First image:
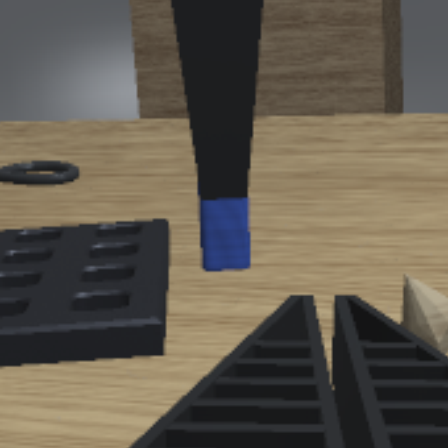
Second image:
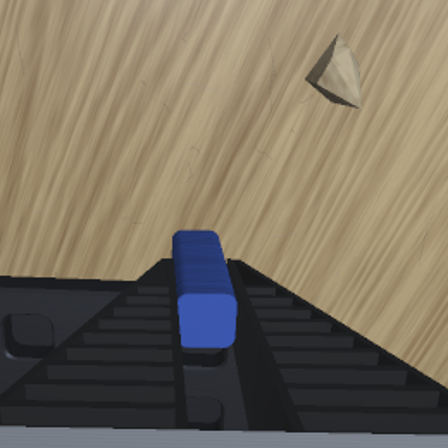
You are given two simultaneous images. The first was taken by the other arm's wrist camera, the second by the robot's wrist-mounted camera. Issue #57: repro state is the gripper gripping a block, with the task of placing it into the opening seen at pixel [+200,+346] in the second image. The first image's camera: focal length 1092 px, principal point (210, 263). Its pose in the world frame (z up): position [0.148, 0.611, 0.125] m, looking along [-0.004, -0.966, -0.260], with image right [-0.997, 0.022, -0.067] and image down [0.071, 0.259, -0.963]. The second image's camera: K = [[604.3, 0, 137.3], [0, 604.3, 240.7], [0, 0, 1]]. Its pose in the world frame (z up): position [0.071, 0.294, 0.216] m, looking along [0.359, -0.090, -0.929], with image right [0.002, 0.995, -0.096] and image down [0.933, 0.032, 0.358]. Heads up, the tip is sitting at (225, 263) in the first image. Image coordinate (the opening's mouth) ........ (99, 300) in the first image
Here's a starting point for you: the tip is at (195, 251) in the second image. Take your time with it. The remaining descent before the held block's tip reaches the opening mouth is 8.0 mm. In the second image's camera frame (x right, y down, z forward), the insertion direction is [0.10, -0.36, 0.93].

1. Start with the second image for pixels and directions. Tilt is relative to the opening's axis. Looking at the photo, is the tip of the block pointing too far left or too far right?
It's pointing too far left.

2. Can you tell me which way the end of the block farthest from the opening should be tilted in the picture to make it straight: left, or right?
Left

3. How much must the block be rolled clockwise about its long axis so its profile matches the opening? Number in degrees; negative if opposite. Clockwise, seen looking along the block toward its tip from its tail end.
0

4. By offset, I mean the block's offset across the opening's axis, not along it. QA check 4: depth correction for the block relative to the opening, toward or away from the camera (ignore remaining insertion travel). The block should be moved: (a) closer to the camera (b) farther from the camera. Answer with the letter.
b

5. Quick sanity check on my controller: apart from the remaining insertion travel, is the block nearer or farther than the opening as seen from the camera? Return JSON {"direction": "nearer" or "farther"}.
{"direction": "nearer"}
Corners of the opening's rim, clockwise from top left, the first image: (73, 294), (130, 290), (127, 307), (67, 311)
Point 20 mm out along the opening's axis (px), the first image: (93, 235)
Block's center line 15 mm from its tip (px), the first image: (223, 215)
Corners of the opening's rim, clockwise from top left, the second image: (175, 322), (227, 325), (224, 369), (174, 366)
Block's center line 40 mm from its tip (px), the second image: (203, 308)
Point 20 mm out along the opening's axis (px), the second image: (200, 378)
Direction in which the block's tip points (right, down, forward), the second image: [0.03, -0.34, 0.94]
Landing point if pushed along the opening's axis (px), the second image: (195, 242)
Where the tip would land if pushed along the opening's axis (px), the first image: (227, 288)
